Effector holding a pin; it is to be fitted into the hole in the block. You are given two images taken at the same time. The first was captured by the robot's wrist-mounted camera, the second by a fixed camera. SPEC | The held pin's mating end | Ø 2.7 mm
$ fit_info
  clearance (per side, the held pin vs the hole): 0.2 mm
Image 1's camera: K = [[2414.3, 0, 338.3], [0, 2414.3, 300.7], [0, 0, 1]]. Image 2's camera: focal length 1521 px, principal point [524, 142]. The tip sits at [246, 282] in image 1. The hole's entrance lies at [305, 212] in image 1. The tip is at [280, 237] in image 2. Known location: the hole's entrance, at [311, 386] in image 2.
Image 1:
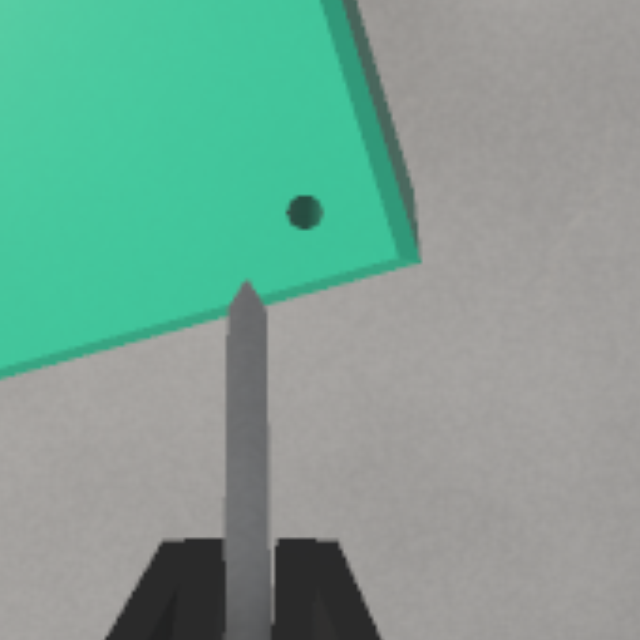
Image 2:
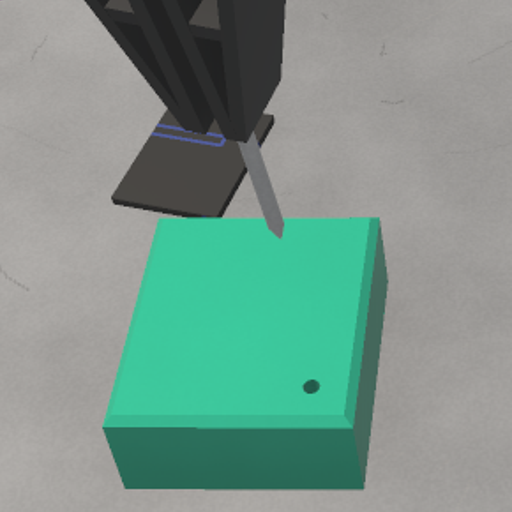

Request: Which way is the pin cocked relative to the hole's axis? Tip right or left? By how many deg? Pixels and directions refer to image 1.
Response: left, 3°
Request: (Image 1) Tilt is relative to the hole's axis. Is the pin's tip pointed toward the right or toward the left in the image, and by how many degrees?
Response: Toward the left, 3°
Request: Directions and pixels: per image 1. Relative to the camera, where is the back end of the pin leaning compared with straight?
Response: Away from the camera
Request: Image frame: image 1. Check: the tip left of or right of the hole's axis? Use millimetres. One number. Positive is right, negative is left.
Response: -4.0
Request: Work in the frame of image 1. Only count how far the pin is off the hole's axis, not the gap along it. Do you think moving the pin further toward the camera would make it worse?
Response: Yes
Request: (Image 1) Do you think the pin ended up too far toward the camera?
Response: Yes
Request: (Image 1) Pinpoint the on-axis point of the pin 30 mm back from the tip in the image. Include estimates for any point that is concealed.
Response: [247, 549]
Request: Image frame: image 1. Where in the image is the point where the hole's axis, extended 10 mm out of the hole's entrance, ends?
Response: [303, 254]
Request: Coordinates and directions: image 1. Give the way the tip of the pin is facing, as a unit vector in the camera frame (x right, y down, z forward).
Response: [-0.03, -0.52, 0.85]
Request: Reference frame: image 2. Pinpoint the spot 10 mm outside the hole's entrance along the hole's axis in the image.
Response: [304, 349]
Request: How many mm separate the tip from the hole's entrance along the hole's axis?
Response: 30.6 mm
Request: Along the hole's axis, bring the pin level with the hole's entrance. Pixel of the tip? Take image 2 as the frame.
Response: [304, 357]
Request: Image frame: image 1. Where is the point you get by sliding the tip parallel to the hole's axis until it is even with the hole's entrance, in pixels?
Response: [259, 148]
